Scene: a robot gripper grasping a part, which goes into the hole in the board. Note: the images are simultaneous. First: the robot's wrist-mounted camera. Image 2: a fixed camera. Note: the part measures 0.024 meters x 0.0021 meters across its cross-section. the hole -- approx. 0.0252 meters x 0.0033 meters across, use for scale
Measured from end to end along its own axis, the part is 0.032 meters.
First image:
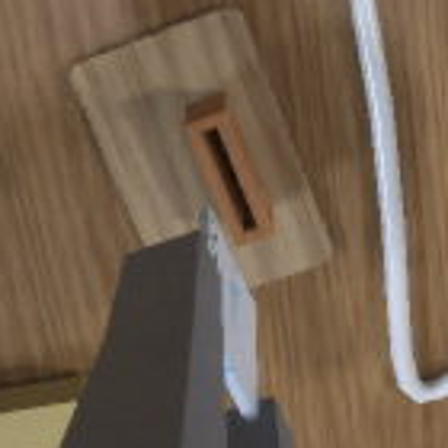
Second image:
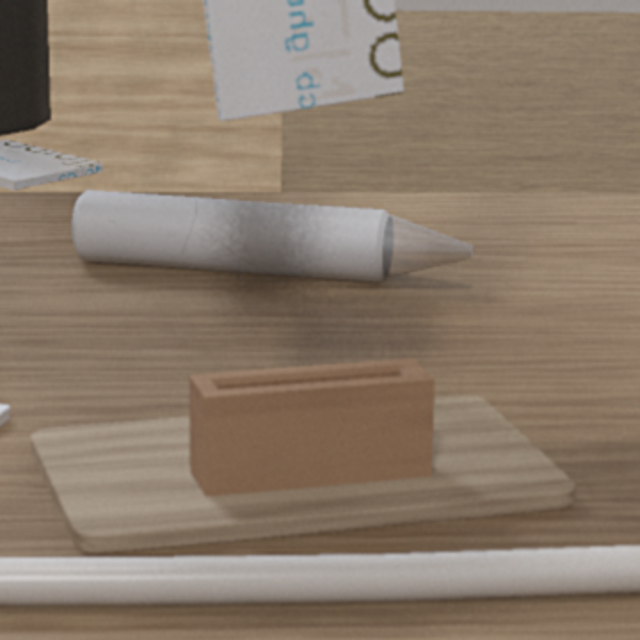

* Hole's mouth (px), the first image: [230, 181]
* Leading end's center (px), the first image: [228, 258]
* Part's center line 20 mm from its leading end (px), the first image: [227, 325]
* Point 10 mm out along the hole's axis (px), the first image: [231, 199]
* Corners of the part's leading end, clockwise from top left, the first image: [199, 209], [209, 205], [255, 305], [245, 308]
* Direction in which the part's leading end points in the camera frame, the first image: [0.04, -0.37, 0.93]
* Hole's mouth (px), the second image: [312, 377]
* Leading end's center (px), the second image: [311, 106]
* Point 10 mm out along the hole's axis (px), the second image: [312, 304]
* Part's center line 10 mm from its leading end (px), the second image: [302, 27]
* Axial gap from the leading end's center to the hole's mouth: 35.9 mm
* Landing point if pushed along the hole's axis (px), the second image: [308, 374]
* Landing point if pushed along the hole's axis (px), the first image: [226, 183]
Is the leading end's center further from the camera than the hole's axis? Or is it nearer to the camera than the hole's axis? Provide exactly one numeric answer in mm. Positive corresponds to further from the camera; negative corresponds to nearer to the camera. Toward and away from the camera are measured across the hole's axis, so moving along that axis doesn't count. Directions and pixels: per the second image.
+0.9
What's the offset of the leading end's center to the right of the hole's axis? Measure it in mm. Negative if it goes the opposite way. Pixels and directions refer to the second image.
-0.4
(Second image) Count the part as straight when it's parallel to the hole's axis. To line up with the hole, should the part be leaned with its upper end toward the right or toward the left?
Its upper end should be leaned toward the right.
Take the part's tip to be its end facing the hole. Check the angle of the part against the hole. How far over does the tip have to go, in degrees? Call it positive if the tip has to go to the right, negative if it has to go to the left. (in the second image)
-7.1°
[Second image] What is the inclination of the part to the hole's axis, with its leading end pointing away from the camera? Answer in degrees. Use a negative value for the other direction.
-1.6
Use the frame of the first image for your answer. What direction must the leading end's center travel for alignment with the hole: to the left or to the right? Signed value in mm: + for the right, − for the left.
+0.8
